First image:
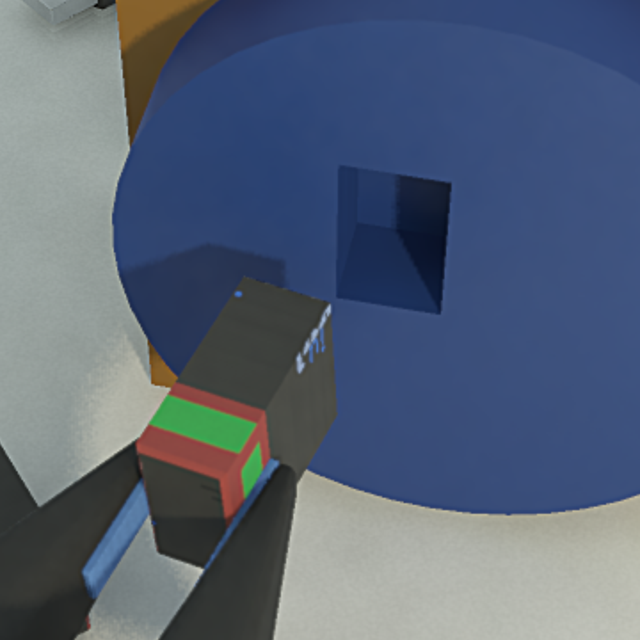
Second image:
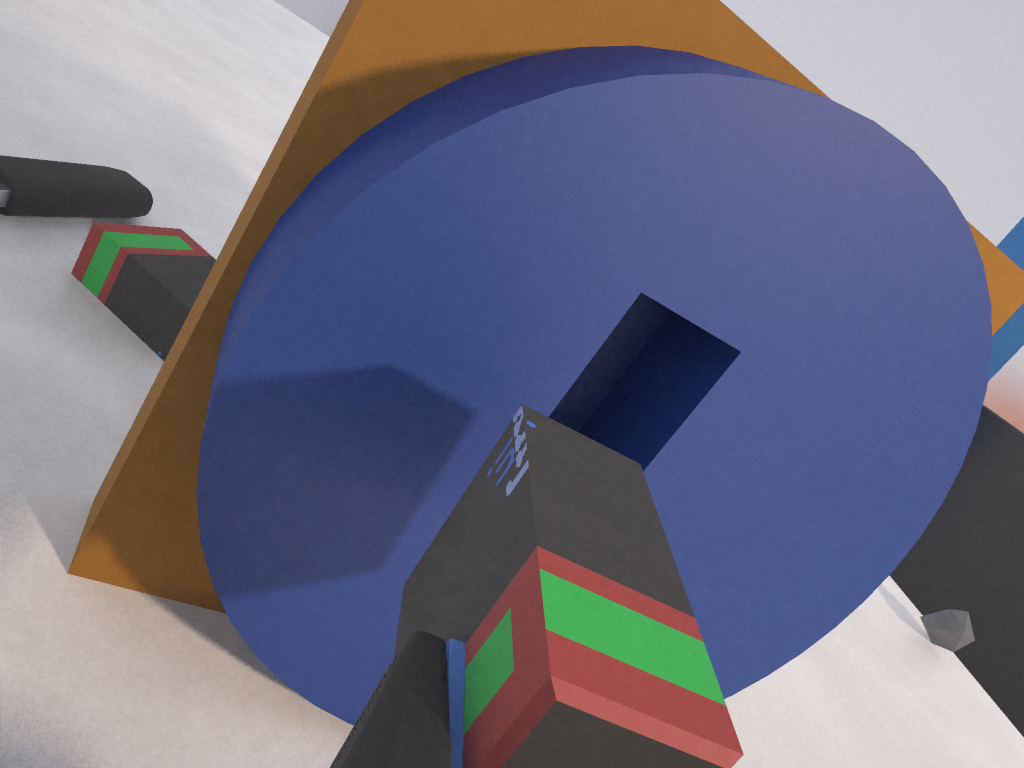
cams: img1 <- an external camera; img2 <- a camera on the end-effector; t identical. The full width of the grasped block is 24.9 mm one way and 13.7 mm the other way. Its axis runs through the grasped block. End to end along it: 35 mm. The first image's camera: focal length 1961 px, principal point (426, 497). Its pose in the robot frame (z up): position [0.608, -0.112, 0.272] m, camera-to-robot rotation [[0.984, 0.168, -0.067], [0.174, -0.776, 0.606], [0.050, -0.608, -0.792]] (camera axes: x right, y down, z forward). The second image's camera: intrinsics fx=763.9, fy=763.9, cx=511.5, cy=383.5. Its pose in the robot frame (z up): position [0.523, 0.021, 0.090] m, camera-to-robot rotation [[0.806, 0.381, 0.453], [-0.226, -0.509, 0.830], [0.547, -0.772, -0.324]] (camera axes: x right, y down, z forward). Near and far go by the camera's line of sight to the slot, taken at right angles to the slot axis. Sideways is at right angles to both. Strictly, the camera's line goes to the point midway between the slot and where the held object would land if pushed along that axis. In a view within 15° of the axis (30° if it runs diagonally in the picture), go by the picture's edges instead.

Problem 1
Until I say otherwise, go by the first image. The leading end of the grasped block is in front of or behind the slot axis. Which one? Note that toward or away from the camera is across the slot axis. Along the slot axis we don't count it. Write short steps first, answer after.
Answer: The first image: leading end at (294, 344), slot at (391, 242)
The second image: leading end at (517, 521), slot at (622, 414)
Let g be the gap along the axis, d the offset away from the first image's camera, and s the offset to the right in the first image
s ≈ -9.8 mm
In the first image it looks 18.3 mm out along the axis: 0.72 g + 0.7 d + 0.02 s = 18.3
In the second image it looks -15.2 mm across the axis (right is positive): -0.96 d + 0.27 s = -15.2
Solving: g = 13.0 mm, d = 13.1 mm
Final answer: behind
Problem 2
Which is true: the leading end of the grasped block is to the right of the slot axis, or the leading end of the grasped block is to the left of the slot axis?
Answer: left
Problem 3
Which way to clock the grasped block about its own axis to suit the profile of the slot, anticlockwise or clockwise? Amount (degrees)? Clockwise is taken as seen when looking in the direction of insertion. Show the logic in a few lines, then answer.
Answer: Across its leading end, its midline runs from (257, 332) to (331, 355)
Matched to the slot, that would run from (257, 331) to (331, 357)
So it's rolled about 3° anticlockwise
Final answer: clockwise, 3°
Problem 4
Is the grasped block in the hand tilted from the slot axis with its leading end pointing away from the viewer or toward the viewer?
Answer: toward
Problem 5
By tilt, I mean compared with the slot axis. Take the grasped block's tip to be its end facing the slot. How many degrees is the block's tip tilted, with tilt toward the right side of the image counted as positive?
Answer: 12°
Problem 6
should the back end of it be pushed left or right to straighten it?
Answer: right
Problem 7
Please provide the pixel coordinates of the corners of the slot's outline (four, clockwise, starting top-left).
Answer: (338, 164), (451, 182), (441, 315), (335, 297)
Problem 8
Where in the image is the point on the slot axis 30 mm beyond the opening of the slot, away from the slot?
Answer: (351, 393)
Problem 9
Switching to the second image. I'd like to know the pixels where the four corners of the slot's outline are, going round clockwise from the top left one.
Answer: (641, 292), (741, 351), (606, 516), (504, 475)
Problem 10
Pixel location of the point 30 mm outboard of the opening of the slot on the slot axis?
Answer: (739, 598)
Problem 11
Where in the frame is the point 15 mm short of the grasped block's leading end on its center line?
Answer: (524, 624)
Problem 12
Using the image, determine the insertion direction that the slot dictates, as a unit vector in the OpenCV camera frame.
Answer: [-0.23, -0.51, 0.83]
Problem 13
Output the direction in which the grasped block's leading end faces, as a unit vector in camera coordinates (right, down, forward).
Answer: [-0.04, -0.43, 0.90]
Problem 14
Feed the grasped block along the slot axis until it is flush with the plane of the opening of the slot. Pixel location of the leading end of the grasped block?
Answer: (492, 449)
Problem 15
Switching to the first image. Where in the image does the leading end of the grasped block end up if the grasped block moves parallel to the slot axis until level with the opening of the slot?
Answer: (312, 281)
